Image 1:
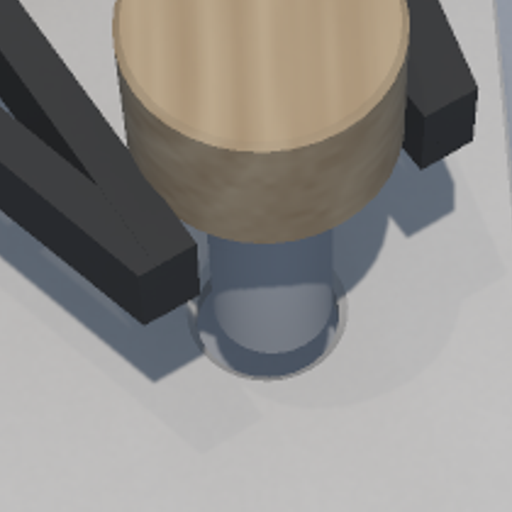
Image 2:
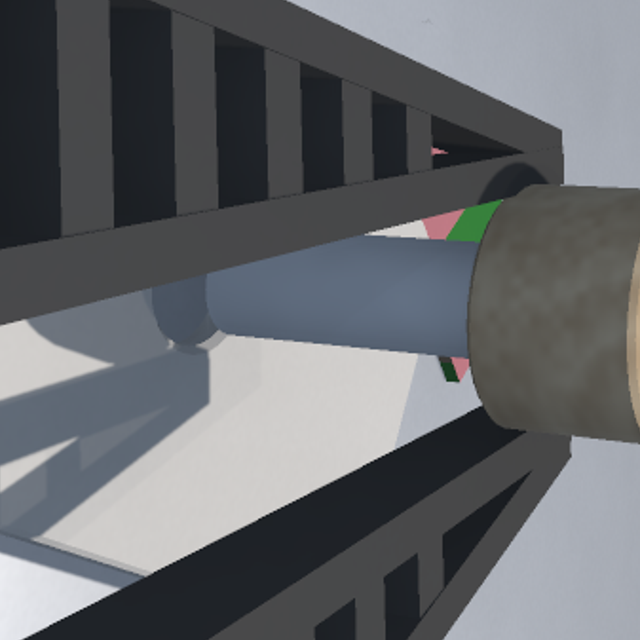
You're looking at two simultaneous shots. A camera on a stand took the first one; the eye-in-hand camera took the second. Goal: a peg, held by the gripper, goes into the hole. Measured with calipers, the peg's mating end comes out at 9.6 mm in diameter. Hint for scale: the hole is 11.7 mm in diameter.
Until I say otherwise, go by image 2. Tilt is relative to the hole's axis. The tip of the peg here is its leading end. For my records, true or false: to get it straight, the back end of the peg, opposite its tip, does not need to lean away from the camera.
True
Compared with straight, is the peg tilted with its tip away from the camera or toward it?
It's tilted with its tip toward the camera.
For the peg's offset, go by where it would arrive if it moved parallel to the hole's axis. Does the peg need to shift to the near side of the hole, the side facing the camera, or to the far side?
near
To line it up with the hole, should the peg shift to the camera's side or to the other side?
the camera's side
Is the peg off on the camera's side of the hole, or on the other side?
the other side
